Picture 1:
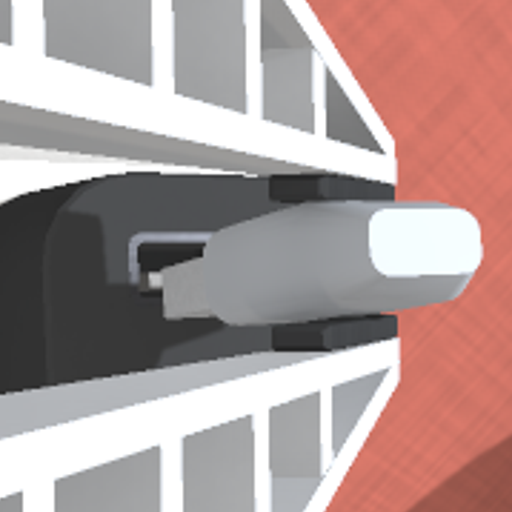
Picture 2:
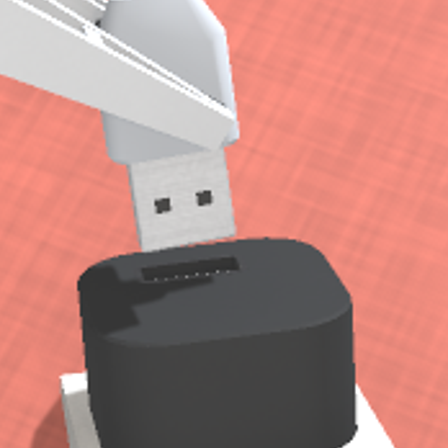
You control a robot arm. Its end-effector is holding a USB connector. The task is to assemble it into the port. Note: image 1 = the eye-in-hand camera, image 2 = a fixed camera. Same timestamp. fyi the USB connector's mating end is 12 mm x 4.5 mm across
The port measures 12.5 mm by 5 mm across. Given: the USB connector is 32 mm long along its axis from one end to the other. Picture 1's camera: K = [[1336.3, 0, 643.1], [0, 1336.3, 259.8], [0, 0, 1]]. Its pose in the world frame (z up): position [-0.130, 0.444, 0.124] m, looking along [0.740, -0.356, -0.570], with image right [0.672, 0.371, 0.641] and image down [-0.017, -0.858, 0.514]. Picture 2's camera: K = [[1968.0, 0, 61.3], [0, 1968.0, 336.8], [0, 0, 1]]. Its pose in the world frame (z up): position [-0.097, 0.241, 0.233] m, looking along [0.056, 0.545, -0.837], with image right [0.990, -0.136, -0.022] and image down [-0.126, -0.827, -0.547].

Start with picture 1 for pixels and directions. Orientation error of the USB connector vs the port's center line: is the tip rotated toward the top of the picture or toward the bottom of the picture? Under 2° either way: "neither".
down
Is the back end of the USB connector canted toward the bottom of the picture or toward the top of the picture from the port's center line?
up
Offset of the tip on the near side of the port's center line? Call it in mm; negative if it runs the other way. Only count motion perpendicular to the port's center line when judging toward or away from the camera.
1
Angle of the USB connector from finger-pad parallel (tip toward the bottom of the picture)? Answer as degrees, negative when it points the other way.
7
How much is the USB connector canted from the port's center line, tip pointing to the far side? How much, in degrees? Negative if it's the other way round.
3
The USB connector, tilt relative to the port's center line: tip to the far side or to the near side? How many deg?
far side, 3°
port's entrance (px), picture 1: [201, 268]
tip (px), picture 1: [225, 291]
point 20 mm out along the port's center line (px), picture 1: [325, 255]
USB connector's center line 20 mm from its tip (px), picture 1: [342, 262]
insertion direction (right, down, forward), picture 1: [-0.74, 0.06, 0.67]
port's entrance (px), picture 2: [190, 269]
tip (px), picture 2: [187, 240]
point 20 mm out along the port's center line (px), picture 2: [179, 119]
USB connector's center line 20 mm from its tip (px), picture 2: [164, 86]
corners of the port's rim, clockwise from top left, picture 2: [139, 268], [234, 256], [242, 269], [145, 281]
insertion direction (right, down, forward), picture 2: [0.10, 0.92, 0.38]
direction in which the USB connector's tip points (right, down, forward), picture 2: [0.16, 0.93, 0.32]
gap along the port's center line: 5 mm
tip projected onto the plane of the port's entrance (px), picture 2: [189, 275]
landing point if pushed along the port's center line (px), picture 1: [198, 293]
